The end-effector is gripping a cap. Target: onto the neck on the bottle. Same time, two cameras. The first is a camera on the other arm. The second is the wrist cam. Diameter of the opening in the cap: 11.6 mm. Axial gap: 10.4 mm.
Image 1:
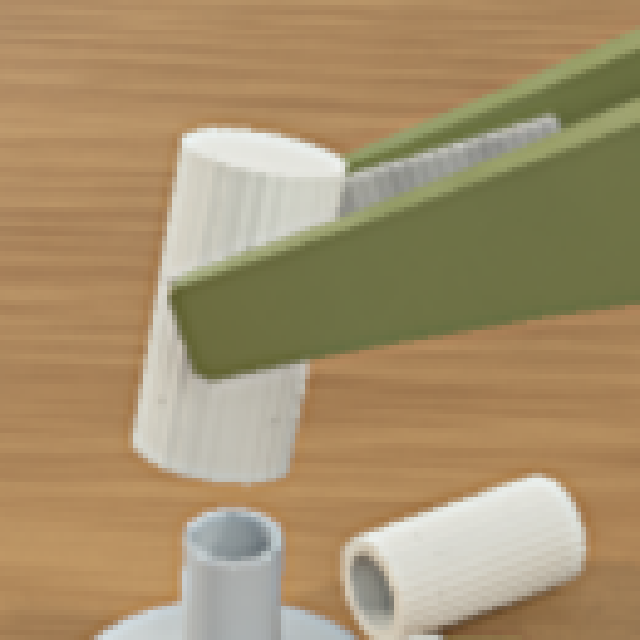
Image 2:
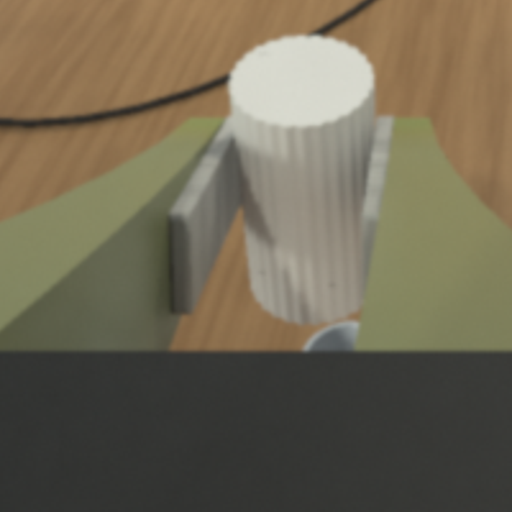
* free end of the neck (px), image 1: (233,536)
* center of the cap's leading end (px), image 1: (211,453)
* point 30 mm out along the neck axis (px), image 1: (239,286)
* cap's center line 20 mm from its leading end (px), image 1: (244,266)
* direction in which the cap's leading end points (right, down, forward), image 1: [-0.17, 0.93, 0.32]
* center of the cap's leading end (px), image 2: (315,274)
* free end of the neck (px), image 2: (338,348)
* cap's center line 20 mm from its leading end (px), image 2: (307,157)
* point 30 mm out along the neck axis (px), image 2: (267,161)
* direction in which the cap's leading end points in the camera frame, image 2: [0.00, 0.81, 0.59]
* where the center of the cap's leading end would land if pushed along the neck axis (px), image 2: (338,335)
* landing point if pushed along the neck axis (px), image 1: (209,536)

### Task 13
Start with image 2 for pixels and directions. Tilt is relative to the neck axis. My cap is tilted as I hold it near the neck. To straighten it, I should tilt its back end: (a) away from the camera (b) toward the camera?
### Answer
a

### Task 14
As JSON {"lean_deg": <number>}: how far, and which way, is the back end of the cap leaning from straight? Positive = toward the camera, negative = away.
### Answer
{"lean_deg": 11.7}

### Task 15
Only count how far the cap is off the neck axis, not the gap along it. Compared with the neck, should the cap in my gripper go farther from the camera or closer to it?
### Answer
It should go closer to the camera.

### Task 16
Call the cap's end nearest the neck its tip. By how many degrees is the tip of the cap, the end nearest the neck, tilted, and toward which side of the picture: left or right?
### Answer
11.3° to the left

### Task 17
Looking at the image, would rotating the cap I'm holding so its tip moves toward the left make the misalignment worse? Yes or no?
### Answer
Yes

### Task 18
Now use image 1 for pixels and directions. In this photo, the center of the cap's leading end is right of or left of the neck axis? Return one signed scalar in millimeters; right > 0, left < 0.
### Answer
-2.4

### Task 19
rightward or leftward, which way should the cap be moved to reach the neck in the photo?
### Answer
rightward
